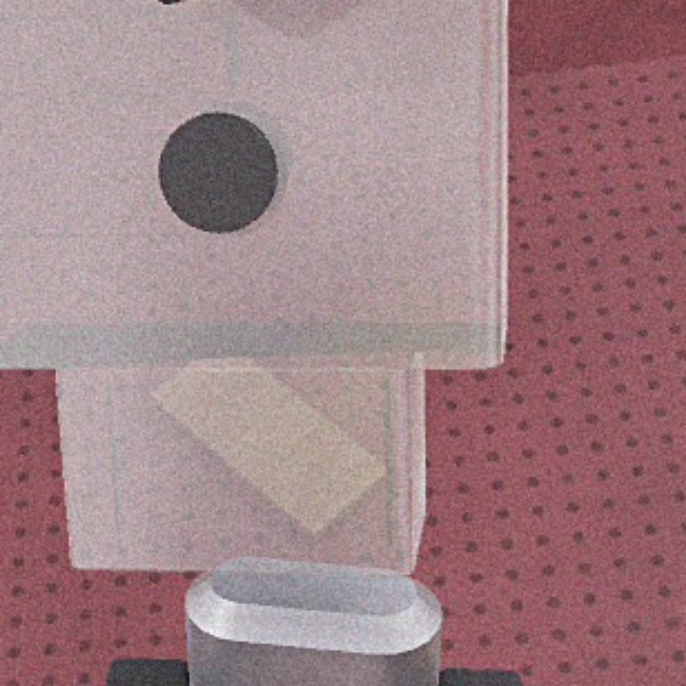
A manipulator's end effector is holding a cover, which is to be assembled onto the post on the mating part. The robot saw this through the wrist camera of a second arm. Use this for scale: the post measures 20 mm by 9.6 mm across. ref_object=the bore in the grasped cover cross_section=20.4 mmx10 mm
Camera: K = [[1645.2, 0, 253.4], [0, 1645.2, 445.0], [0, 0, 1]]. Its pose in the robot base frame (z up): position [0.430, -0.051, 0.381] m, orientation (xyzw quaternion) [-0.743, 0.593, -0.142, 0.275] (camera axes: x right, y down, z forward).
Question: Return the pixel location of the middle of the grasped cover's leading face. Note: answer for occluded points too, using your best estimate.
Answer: [254, 539]

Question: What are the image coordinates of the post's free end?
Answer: [312, 585]

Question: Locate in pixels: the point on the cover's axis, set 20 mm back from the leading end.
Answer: [241, 271]

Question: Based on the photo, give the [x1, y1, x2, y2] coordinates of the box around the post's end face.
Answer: [210, 558, 416, 614]

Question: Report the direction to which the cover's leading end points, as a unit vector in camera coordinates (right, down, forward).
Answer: [0.04, 0.95, 0.30]

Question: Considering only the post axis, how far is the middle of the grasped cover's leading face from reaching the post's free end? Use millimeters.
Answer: 6.2 mm

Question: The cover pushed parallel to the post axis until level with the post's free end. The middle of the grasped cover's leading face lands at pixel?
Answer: [255, 603]

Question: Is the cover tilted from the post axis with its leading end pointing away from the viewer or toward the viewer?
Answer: toward

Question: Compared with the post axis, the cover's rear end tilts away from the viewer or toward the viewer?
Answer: away

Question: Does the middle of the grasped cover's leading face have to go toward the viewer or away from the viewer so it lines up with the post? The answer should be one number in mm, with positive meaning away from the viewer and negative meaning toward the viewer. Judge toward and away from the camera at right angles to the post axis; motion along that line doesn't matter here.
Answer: 2.0

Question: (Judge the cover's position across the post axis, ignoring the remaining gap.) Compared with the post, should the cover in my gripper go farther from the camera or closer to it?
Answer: It should go farther from the camera.

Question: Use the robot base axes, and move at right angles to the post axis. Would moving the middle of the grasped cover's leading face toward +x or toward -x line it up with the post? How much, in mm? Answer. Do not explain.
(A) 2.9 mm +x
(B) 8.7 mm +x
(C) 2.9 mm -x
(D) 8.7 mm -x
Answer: A

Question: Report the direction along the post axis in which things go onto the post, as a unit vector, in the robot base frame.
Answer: [-0.34, 0.00, -0.94]

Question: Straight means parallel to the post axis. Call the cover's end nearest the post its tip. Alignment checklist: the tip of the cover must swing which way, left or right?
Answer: left

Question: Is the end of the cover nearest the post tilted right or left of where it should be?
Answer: right

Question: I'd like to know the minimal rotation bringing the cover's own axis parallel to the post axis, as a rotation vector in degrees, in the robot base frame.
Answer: [6, -16, -2]

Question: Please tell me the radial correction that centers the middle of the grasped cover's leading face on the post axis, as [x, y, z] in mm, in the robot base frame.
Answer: [2.9, -3.7, -1.1]

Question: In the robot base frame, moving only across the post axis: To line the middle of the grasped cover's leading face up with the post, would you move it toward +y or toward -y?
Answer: -y

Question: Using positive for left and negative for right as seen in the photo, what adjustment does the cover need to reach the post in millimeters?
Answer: -4.4 mm

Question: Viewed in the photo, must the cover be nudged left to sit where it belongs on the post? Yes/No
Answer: No

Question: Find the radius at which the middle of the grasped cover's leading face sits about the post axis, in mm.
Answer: 4.8 mm
